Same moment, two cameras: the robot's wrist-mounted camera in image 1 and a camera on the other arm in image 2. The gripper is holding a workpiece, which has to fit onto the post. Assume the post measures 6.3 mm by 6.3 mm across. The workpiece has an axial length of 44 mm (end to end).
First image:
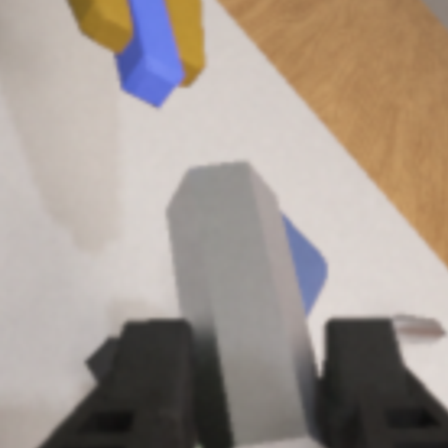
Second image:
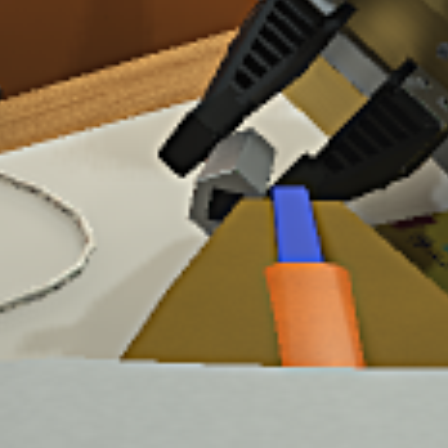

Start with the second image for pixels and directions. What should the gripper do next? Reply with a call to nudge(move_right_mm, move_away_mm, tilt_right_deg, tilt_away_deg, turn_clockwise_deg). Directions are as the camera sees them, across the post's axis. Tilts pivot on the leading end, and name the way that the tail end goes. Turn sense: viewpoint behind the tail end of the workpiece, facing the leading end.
nudge(12.0, -3.7, -5, 0, 11)
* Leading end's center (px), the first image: (220, 200)
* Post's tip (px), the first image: (154, 88)
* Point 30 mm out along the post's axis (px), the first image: (196, 262)
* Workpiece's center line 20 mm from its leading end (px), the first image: (242, 311)
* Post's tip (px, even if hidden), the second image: (289, 202)
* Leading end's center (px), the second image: (225, 207)
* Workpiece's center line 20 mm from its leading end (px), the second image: (235, 182)
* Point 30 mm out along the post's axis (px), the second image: (283, 165)
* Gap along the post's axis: 11 mm
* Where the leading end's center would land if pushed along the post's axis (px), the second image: (224, 223)
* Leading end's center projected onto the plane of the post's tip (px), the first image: (205, 144)
